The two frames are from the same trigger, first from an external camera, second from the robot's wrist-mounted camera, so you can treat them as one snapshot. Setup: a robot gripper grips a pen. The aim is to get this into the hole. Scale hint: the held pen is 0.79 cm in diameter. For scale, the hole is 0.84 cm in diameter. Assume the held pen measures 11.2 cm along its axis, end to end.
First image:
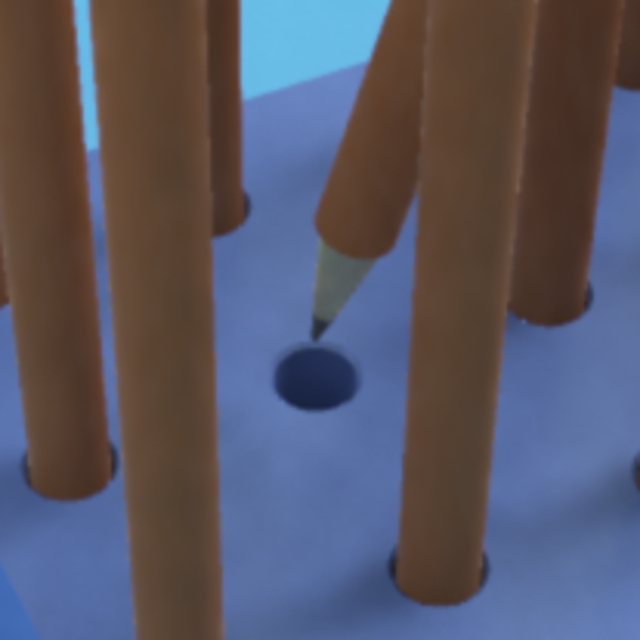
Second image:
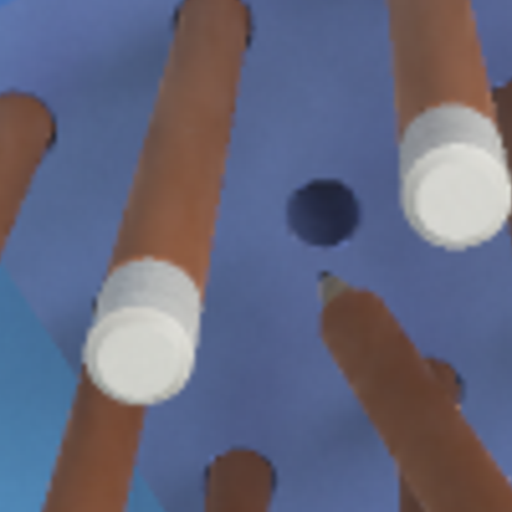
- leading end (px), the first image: (314, 338)
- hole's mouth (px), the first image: (315, 376)
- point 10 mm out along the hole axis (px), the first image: (316, 306)
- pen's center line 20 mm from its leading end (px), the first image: (370, 189)
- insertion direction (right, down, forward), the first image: [-0.01, 0.65, 0.76]
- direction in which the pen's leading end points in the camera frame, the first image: [-0.24, 0.63, 0.74]
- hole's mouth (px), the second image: (323, 215)
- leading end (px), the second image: (322, 273)
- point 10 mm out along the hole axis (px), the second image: (322, 246)
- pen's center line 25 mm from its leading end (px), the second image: (377, 358)
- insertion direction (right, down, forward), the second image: [-0.04, -0.38, 0.92]
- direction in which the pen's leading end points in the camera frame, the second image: [-0.28, -0.36, 0.89]
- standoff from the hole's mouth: 9.4 mm
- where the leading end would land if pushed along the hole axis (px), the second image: (323, 244)
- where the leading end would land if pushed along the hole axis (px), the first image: (313, 403)

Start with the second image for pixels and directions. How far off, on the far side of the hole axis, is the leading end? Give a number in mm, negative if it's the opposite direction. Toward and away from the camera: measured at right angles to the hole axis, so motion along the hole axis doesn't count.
3.6

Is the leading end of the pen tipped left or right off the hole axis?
left

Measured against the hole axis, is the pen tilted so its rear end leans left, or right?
right

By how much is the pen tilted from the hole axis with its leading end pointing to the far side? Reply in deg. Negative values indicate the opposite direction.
1.4

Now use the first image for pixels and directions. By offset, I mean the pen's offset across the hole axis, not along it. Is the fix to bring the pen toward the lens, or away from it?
Away from the lens, 3.6 mm.
